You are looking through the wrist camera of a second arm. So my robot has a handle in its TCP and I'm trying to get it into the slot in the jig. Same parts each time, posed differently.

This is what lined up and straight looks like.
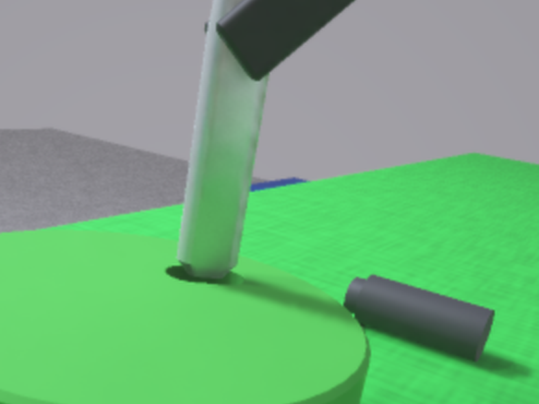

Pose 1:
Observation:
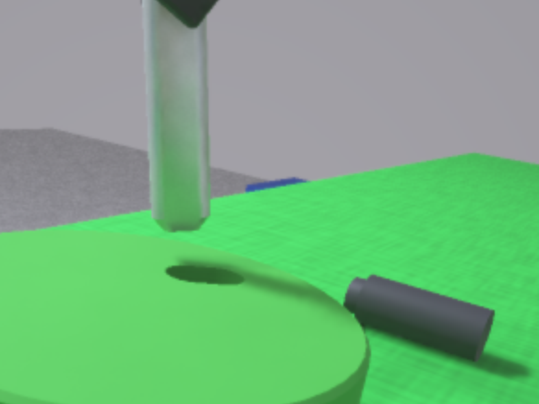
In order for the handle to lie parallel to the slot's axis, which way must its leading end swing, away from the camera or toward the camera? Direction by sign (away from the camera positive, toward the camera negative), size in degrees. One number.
4
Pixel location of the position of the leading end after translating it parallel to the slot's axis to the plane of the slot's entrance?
(177, 259)

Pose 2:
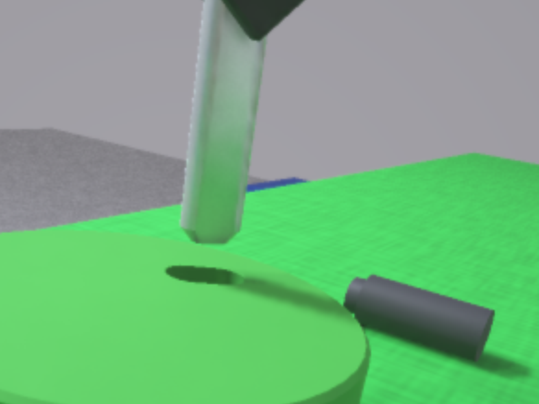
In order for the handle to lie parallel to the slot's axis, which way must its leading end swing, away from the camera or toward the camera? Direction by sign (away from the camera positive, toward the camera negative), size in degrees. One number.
1
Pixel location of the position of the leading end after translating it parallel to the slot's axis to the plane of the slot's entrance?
(204, 272)

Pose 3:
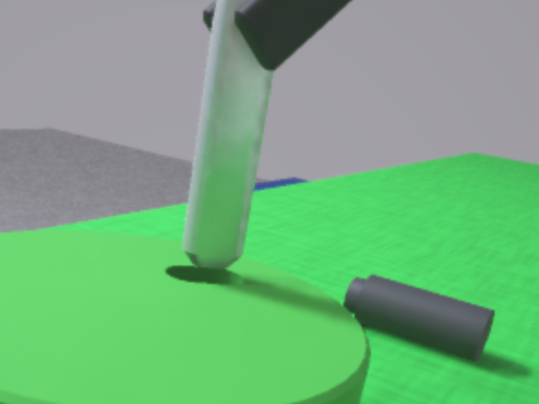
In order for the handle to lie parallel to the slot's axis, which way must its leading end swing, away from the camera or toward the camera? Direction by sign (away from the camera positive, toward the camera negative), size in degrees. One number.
0
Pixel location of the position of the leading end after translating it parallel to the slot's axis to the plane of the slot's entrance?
(208, 275)

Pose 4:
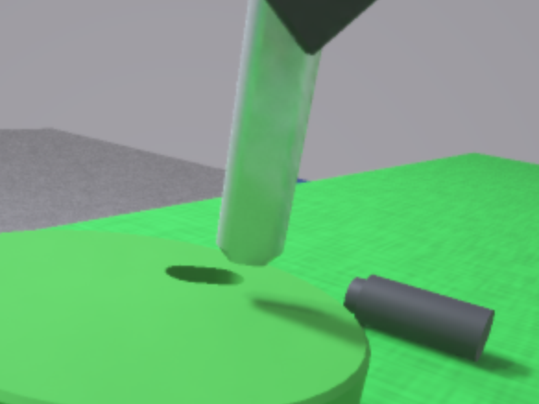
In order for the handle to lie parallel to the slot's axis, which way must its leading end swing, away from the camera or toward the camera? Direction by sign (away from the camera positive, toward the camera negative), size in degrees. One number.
-11
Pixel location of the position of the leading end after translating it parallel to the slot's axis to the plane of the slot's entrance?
(241, 295)

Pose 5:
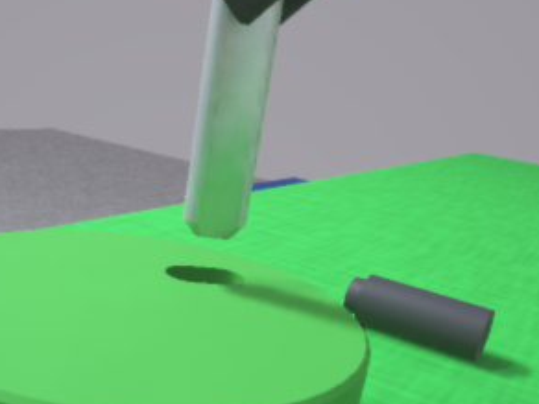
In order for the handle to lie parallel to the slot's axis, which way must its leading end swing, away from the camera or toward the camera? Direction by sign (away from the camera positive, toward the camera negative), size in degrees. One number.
0
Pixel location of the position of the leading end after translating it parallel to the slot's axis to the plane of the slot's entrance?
(205, 277)

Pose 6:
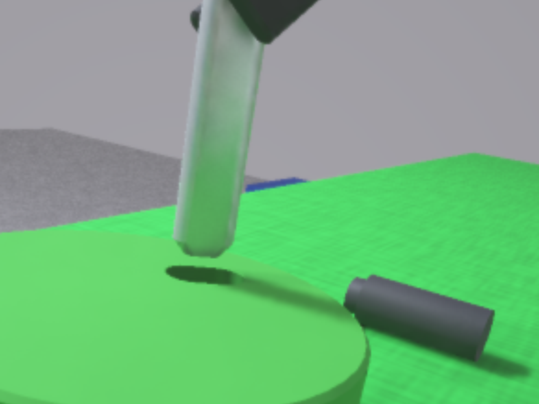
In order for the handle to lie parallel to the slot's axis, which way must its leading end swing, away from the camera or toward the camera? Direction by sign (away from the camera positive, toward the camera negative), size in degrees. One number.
0
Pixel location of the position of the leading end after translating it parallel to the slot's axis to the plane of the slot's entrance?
(198, 272)

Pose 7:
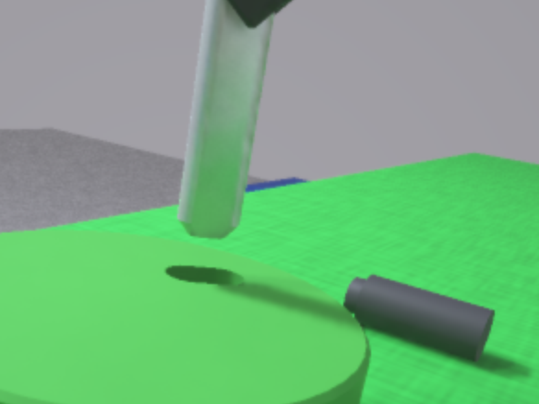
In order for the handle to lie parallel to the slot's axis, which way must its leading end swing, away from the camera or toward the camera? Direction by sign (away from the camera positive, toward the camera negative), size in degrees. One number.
0
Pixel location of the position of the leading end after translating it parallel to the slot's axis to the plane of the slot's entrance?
(200, 275)
